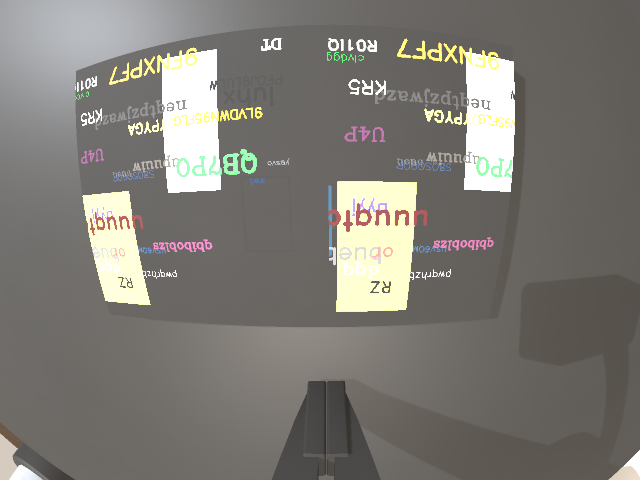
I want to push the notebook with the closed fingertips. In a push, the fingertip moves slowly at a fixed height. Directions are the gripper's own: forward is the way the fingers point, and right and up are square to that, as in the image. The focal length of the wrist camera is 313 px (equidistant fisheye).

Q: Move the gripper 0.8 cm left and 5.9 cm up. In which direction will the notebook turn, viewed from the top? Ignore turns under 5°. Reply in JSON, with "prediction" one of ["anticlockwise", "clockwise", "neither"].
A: {"prediction": "neither"}
